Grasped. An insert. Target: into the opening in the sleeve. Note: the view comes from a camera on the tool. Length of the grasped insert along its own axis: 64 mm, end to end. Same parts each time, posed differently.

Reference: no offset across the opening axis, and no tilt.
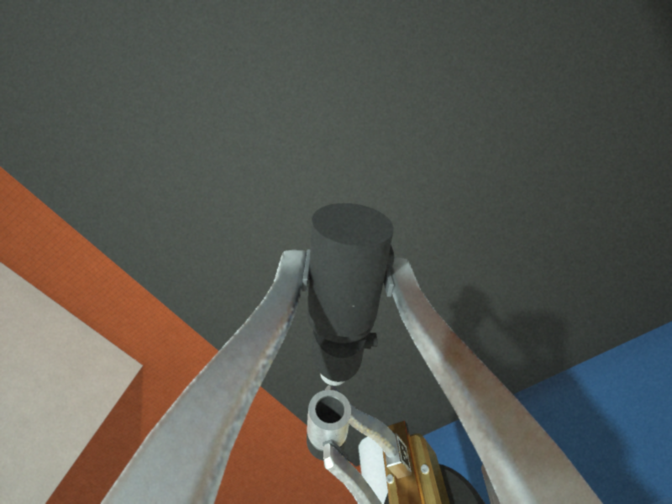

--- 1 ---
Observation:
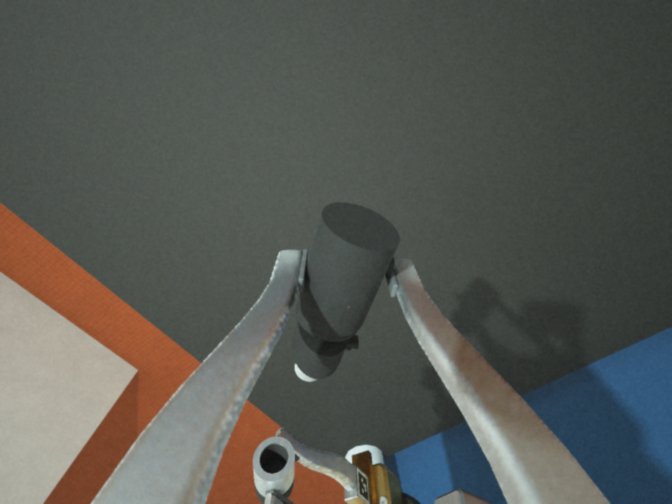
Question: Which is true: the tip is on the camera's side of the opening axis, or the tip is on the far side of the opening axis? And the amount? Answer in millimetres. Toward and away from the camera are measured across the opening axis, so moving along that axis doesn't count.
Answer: 6.4 mm to the far side
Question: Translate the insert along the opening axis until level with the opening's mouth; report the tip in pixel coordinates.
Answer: [304, 440]
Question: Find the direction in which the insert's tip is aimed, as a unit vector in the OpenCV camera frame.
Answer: [-0.28, 0.83, 0.48]

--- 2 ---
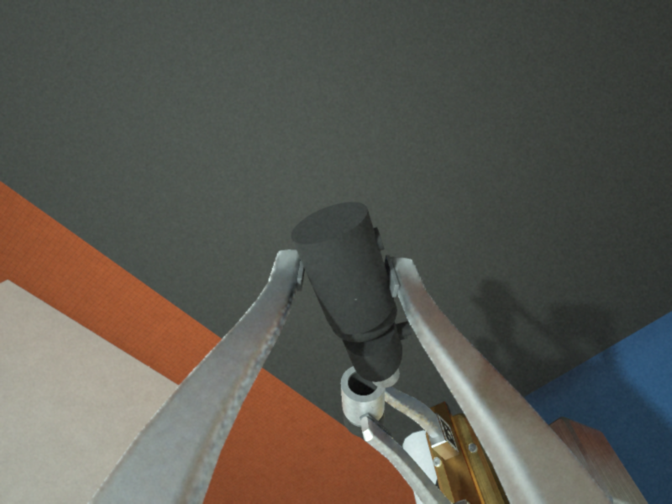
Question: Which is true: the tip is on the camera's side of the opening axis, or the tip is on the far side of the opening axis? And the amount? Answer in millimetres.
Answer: 5.9 mm to the camera's side
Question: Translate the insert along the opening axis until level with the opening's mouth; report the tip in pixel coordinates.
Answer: [384, 396]
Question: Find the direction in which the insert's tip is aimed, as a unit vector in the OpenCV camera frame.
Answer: [0.32, 0.86, 0.40]

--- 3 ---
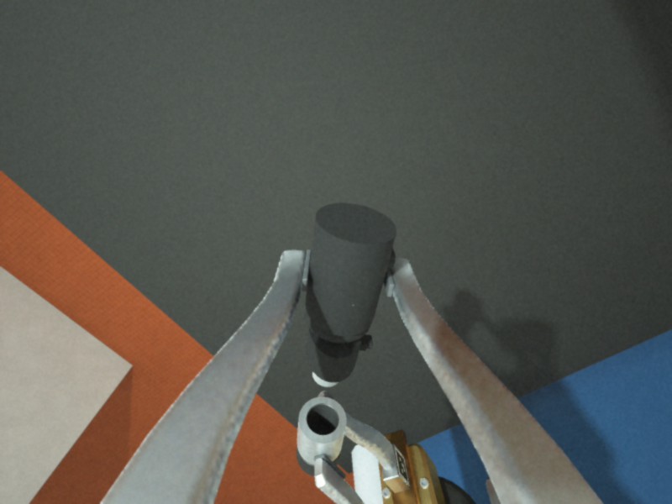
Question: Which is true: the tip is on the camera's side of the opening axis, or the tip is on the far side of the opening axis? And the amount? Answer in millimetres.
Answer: 8.9 mm to the far side
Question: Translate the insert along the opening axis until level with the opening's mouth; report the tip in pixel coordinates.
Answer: [323, 397]
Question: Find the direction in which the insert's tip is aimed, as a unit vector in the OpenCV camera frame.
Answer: [-0.14, 0.87, 0.47]

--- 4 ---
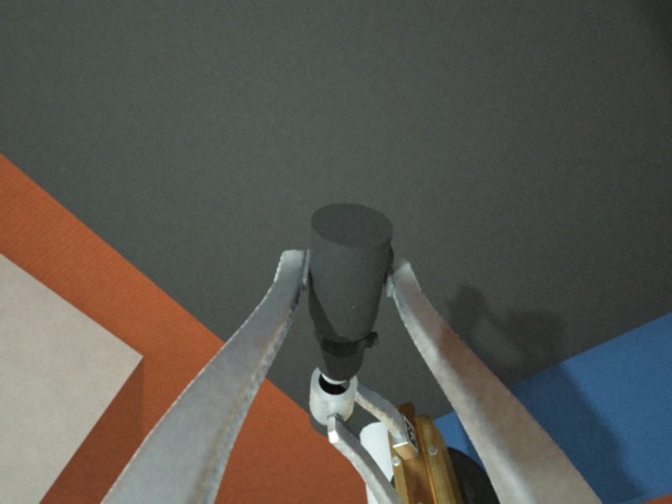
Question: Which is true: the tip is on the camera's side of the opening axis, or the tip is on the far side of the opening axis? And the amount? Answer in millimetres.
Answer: 1.5 mm to the far side
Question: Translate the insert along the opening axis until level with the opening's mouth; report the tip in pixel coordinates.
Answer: [335, 377]
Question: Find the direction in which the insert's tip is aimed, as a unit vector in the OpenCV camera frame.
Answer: [-0.07, 0.86, 0.50]

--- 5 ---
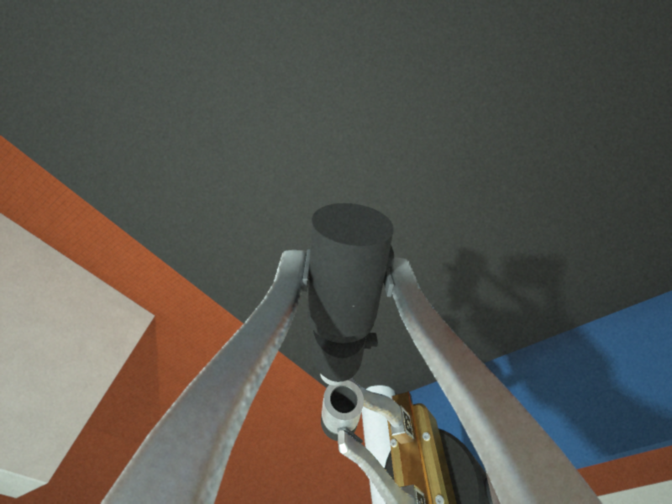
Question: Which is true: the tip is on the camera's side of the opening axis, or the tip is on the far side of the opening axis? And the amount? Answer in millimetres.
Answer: 4.0 mm to the camera's side
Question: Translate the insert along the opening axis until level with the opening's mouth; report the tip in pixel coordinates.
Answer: [329, 404]
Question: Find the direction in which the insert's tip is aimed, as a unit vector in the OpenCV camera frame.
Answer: [-0.08, 0.87, 0.49]

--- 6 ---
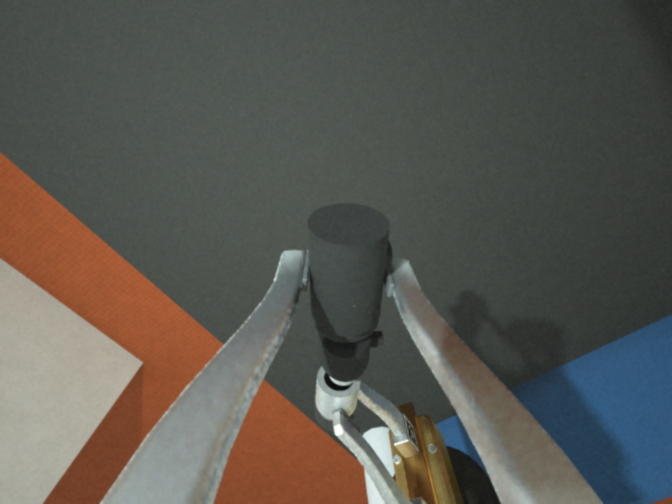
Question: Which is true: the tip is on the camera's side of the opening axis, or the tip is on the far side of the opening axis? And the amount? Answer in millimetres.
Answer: 4.6 mm to the camera's side
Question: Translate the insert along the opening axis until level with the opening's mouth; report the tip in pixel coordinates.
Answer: [341, 387]
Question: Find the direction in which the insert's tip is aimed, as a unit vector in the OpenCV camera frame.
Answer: [-0.01, 0.87, 0.49]

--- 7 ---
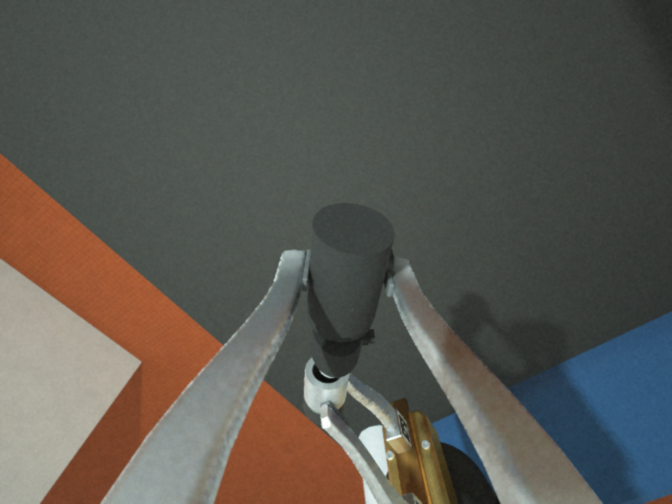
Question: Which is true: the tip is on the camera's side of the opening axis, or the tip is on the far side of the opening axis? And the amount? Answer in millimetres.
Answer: 1.0 mm to the camera's side
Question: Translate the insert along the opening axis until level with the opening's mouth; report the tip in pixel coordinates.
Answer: [331, 372]
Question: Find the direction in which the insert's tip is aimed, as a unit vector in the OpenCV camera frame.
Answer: [-0.10, 0.83, 0.55]
